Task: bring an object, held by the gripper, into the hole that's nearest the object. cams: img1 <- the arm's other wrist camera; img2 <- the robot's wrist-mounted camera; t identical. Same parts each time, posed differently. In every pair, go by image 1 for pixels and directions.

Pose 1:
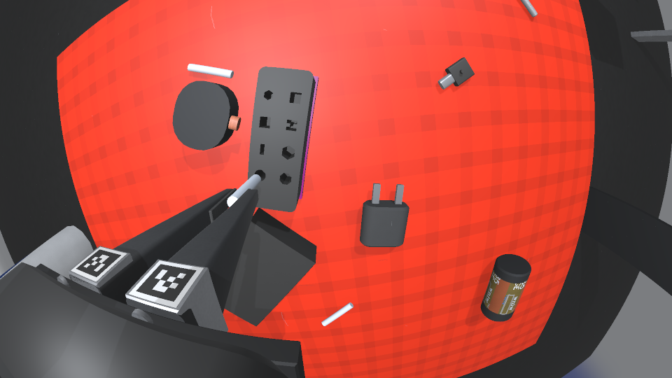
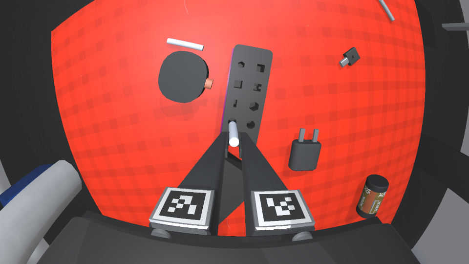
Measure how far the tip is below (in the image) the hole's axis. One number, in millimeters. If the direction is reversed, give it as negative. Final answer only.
-0.1
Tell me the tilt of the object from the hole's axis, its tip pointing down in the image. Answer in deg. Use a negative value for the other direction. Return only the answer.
0

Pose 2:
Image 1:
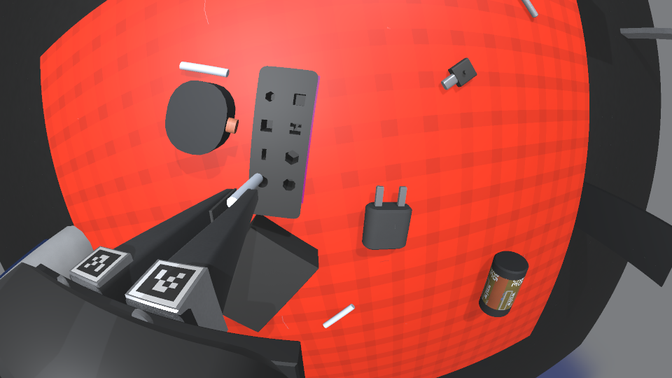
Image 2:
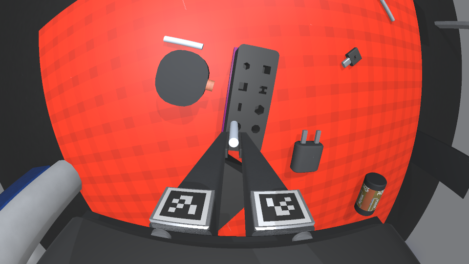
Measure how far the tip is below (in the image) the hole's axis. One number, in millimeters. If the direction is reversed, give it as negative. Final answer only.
-2.8
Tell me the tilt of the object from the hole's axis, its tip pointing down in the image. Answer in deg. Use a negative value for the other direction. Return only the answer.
0

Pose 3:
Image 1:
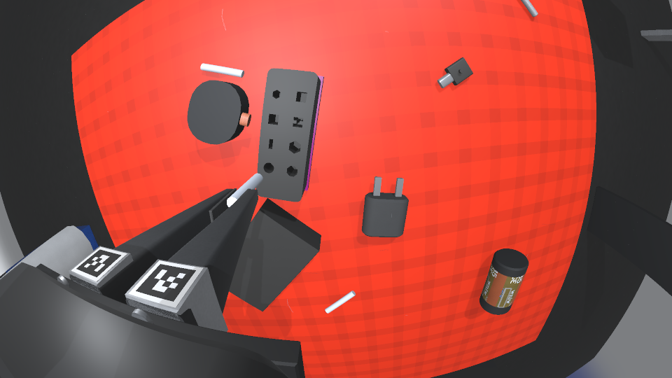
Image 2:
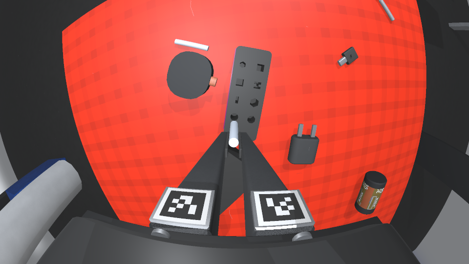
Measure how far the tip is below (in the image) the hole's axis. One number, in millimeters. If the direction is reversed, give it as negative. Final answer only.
0.0
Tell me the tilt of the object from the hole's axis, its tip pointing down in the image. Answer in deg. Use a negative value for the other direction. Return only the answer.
0
